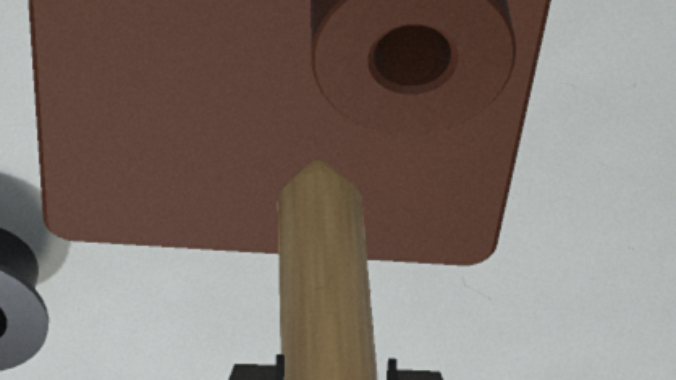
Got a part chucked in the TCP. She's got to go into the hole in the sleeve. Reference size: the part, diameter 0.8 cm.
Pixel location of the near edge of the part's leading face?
(316, 160)
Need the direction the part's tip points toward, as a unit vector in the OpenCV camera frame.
[0.06, -0.63, 0.78]
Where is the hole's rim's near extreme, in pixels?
(411, 28)
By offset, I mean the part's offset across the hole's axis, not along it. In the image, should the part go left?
No
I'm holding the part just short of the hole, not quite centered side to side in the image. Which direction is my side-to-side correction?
Rightward.
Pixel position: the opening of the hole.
(412, 59)
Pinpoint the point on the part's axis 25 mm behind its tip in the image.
(329, 376)
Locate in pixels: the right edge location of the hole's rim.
(451, 57)
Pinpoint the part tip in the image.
(317, 169)
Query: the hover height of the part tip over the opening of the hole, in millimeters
18.0 mm
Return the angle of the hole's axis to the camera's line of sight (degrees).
37 degrees
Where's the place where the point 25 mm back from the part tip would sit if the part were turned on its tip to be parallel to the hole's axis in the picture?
(321, 369)
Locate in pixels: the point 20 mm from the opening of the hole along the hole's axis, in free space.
(426, 184)
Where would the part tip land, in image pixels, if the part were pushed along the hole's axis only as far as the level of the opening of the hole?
(316, 59)
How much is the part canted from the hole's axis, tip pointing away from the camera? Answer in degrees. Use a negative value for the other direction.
-2
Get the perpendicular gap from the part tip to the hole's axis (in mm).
10.3 mm
